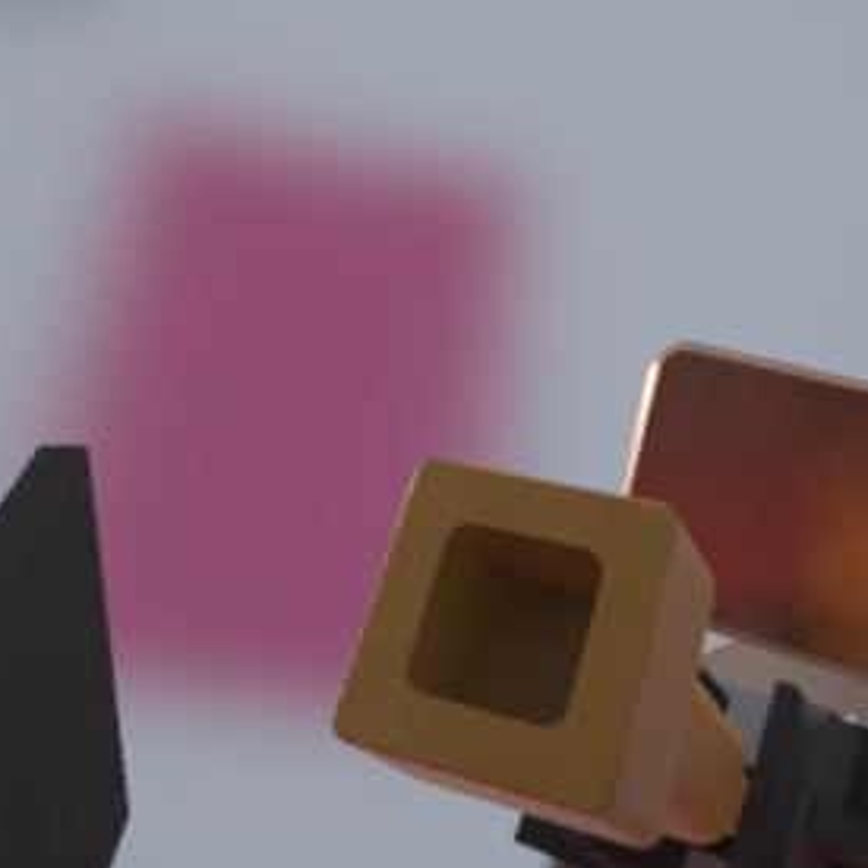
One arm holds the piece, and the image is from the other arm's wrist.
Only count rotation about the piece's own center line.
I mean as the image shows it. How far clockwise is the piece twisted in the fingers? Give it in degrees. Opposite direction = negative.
-4
